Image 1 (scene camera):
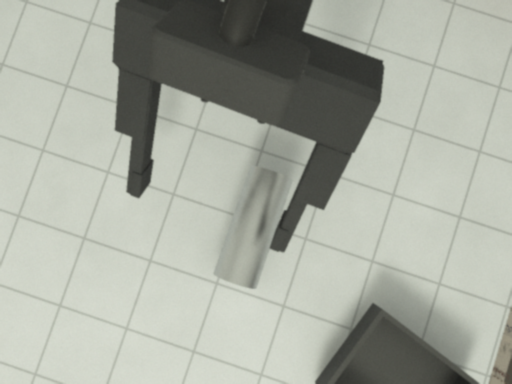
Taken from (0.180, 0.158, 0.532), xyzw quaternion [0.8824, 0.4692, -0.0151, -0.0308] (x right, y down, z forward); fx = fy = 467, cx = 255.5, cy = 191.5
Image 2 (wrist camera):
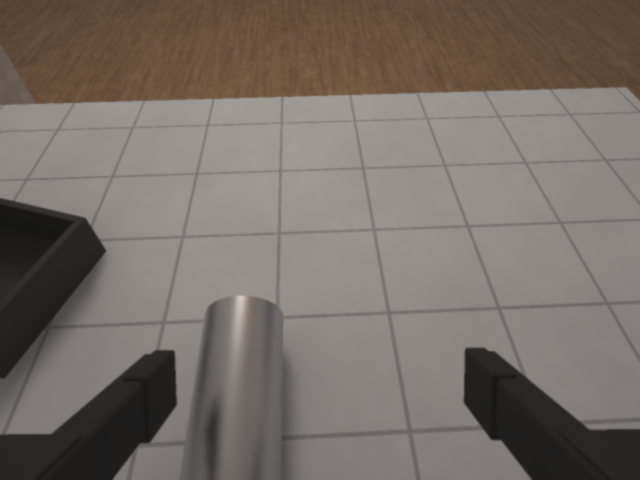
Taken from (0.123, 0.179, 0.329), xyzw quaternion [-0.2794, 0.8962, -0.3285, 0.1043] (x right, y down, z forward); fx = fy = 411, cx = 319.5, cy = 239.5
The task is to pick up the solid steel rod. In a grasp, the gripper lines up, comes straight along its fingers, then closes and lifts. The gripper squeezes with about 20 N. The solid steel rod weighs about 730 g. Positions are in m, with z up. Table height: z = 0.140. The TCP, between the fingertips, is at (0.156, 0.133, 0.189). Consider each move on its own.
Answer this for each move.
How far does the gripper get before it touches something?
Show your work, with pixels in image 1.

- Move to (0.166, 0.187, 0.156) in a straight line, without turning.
Path of the gripper's tip: (208, 214) to (275, 188)
Height above the table: 0.049 m to 0.016 m
Nothing is in the way.
Answer: All the way

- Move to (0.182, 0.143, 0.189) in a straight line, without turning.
Path of the gripper's tip: (208, 214) to (239, 237)
Height above the table: 0.049 m to 0.049 m
Nothing is in the way.
Answer: All the way
